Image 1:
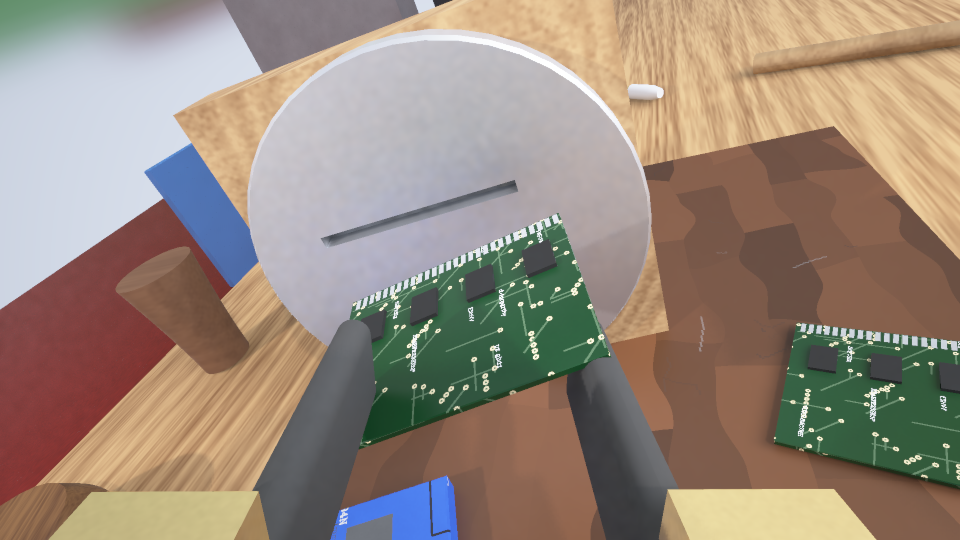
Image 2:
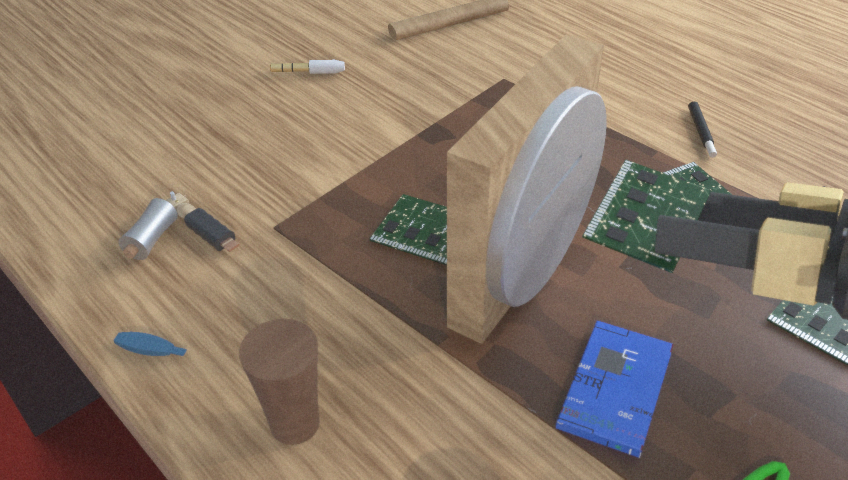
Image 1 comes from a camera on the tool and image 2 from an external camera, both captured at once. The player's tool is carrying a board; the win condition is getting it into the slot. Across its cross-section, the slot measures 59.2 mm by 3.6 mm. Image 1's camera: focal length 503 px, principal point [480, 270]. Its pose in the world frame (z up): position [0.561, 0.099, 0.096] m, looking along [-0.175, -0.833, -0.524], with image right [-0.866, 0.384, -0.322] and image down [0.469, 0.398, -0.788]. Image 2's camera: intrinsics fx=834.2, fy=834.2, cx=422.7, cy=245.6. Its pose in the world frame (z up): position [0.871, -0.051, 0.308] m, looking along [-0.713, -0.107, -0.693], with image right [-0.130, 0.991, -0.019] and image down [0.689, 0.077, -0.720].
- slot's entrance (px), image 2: [556, 186]
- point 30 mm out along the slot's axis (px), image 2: [612, 207]
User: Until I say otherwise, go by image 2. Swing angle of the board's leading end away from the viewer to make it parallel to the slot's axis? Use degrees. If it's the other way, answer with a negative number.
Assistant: 5
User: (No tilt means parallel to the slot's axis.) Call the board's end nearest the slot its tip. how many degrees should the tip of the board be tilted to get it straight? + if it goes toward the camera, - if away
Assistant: -5°
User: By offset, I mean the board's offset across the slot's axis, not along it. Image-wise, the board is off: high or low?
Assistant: High
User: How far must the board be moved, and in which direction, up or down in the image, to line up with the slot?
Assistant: 3 mm down
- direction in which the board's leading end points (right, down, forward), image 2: [-0.87, -0.37, 0.32]
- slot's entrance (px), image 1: [416, 215]
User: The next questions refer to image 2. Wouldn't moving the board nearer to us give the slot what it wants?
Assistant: Yes
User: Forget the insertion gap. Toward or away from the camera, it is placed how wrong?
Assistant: Too far away from the camera
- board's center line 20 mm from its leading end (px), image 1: [453, 315]
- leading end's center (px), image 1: [452, 261]
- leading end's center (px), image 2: [604, 197]
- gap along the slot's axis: 22 mm
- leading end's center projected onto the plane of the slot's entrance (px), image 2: [565, 182]
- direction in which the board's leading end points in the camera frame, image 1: [-0.06, -0.59, 0.80]
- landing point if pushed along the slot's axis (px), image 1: [457, 219]
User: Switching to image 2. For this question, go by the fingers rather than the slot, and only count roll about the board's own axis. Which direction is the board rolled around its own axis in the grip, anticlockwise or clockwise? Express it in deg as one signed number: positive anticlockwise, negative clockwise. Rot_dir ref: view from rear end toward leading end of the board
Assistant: 26
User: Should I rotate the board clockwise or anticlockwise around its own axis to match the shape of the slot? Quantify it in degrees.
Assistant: 7 degrees clockwise
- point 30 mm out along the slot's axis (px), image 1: [399, 276]
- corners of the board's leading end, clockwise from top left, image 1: [356, 301], [555, 213], [557, 218], [359, 305]
